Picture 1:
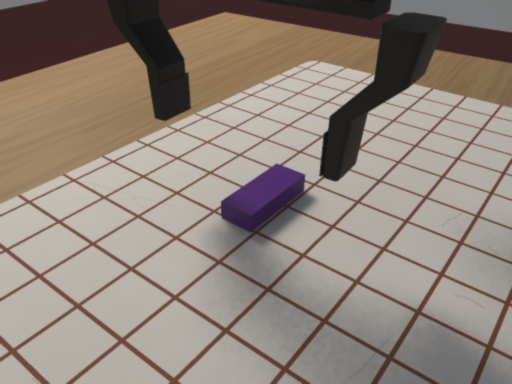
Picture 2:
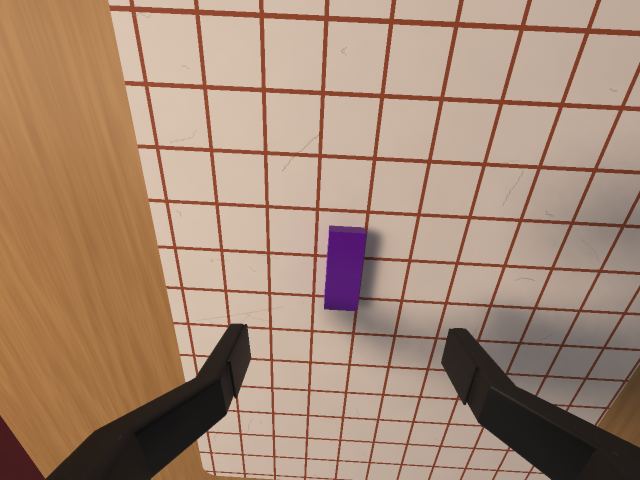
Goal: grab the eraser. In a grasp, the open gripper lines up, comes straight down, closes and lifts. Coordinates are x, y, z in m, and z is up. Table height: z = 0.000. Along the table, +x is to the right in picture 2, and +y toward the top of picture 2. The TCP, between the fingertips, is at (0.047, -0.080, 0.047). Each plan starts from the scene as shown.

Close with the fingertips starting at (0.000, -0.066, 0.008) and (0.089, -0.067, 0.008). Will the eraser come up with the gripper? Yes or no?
Yes

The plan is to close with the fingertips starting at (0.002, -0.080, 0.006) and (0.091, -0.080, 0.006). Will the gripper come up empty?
No.

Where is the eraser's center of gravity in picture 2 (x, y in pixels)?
(343, 269)
